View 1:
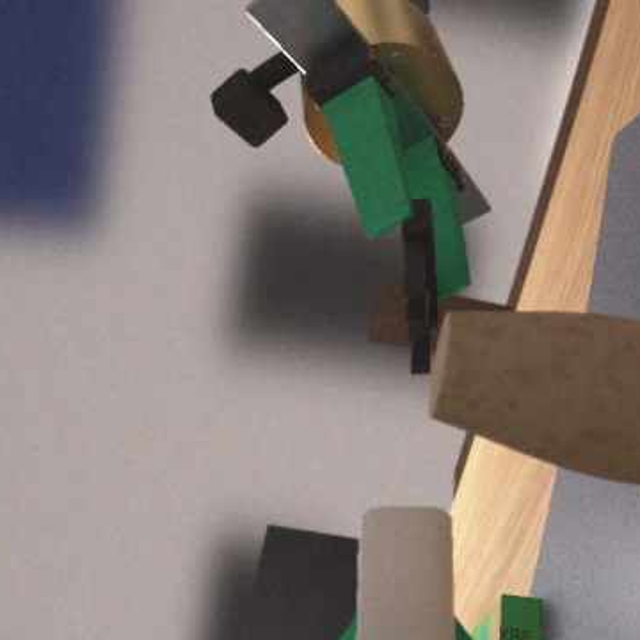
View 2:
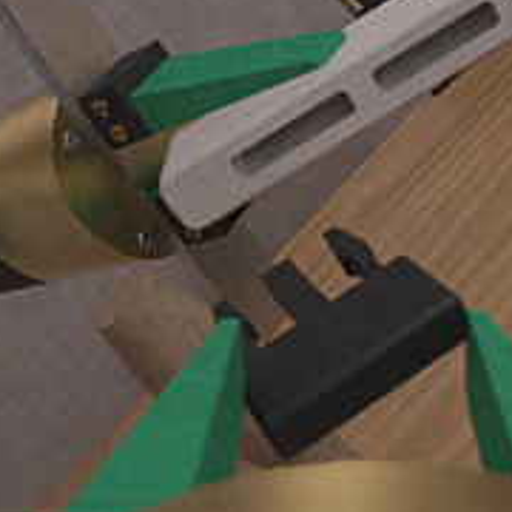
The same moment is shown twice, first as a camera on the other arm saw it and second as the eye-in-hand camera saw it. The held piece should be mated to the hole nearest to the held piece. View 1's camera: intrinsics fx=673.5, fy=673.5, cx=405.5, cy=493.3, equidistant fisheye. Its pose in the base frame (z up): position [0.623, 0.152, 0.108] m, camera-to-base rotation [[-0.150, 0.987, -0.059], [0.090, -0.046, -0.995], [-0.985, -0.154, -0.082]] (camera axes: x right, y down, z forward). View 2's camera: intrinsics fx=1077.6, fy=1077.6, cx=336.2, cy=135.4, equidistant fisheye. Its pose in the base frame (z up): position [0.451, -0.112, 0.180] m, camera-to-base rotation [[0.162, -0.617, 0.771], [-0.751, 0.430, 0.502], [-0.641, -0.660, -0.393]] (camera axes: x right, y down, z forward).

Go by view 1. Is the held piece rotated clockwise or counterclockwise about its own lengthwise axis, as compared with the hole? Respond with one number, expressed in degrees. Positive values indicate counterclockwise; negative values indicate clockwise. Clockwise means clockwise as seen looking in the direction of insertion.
-5.3
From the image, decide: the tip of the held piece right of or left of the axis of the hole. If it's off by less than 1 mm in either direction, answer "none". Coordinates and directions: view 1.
Right
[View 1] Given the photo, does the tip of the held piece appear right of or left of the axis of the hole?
Right
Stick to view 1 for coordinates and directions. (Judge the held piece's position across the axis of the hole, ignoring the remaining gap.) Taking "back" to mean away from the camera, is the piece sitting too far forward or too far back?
too far forward
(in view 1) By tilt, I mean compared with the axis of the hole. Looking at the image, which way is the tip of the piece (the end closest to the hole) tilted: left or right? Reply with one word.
left
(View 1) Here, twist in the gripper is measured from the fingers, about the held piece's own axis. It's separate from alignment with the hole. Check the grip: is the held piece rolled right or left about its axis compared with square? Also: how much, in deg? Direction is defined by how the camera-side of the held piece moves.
Right, 26.7°
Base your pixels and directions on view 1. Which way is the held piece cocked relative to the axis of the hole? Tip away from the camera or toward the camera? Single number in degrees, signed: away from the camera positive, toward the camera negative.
-18.8
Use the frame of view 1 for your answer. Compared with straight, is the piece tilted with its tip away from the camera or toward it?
It's tilted with its tip toward the camera.
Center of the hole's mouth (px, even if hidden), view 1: (404, 563)
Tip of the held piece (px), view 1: (416, 332)
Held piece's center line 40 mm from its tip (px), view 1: (421, 254)
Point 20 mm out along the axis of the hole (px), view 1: (404, 476)
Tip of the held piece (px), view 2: (279, 276)
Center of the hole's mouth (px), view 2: (293, 135)
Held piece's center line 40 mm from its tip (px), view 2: (362, 369)
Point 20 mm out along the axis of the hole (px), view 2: (293, 170)
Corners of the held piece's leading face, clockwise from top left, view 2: (209, 307), (335, 224), (348, 246), (223, 328)
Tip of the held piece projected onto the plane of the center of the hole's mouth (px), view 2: (281, 156)
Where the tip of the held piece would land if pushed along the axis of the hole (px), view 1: (418, 556)
